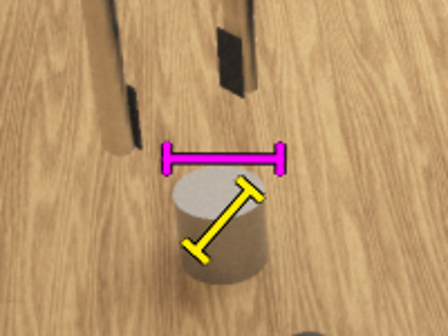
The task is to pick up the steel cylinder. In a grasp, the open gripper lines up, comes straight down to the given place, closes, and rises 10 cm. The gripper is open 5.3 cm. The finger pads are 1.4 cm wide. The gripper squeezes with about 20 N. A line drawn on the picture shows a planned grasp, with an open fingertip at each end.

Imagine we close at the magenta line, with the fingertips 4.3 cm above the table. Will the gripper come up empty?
Yes.
